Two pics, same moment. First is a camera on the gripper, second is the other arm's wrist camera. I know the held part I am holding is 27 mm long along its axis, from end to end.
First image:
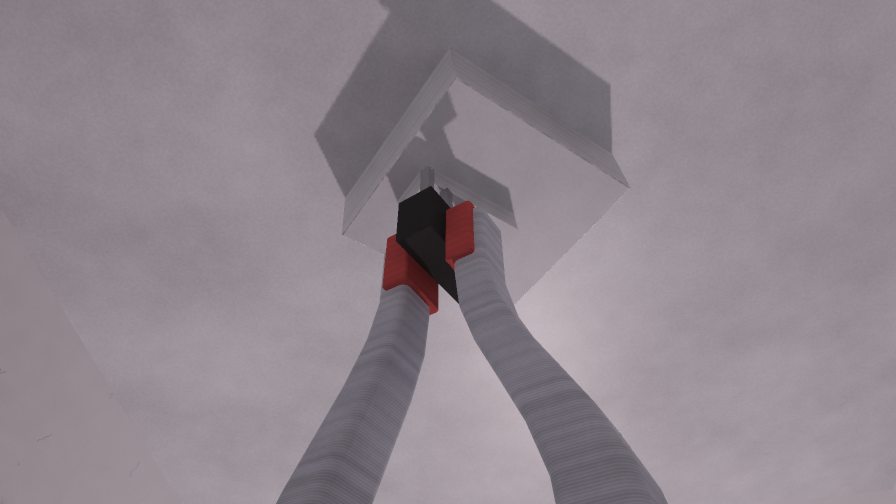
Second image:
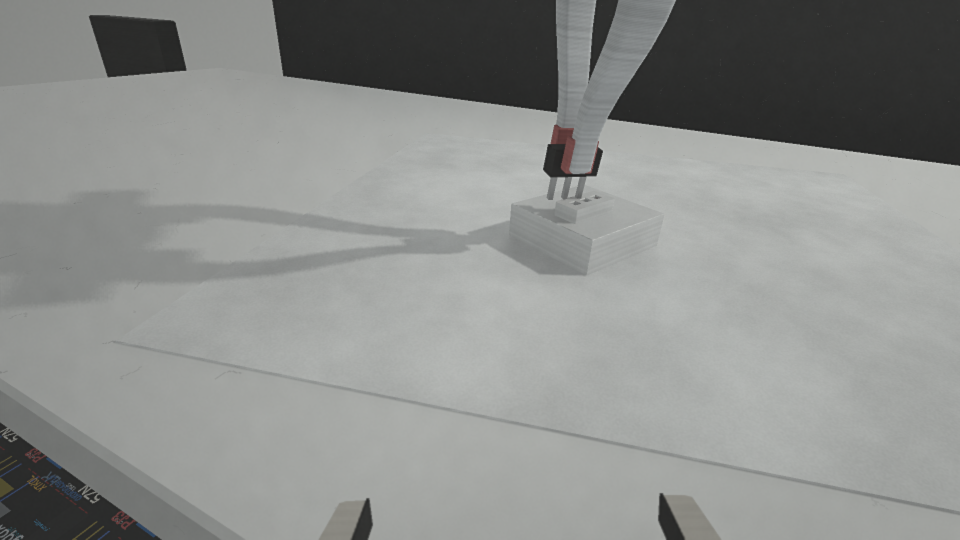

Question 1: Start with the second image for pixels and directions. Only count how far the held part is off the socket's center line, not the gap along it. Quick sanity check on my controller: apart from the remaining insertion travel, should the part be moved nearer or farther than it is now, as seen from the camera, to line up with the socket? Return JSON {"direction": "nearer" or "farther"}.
{"direction": "farther"}
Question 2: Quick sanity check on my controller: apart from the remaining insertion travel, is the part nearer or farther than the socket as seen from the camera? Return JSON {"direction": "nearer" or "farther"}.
{"direction": "nearer"}
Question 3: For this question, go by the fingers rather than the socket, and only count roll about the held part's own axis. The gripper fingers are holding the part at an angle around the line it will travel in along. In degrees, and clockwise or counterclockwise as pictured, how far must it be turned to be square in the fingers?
3 degrees, clockwise
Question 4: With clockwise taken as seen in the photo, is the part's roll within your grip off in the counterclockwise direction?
Yes
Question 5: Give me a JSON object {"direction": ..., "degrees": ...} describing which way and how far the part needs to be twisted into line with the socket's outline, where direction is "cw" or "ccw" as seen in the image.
{"direction": "ccw", "degrees": 21}
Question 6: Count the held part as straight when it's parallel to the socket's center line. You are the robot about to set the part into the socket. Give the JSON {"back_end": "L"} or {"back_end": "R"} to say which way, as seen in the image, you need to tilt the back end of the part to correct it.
{"back_end": "L"}
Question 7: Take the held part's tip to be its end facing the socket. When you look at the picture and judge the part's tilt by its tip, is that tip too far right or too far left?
The tip is too far left.
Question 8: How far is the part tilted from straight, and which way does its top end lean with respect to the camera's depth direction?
5 degrees, top end toward the camera
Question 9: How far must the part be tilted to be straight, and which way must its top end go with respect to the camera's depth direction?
5 degrees, top end away from the camera
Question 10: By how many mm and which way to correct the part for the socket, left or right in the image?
11 mm right
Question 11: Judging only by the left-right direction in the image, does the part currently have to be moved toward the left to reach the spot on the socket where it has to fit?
No
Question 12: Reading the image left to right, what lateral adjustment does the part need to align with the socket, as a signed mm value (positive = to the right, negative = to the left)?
+11 mm
